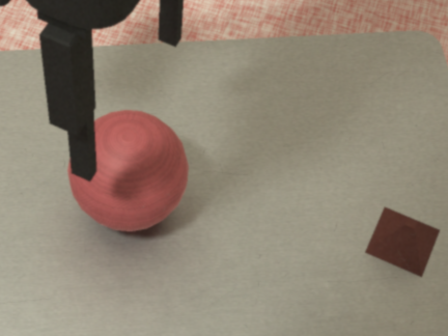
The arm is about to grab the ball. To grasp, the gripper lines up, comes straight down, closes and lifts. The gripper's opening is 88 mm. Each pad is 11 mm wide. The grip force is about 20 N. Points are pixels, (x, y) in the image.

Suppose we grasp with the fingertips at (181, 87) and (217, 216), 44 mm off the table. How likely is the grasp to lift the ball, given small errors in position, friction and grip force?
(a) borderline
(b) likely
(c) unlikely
c
